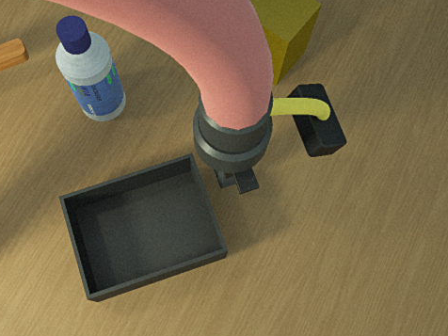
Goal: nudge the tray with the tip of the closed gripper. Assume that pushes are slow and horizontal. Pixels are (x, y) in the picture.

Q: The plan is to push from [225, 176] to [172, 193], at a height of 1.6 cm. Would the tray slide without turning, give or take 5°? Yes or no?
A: No
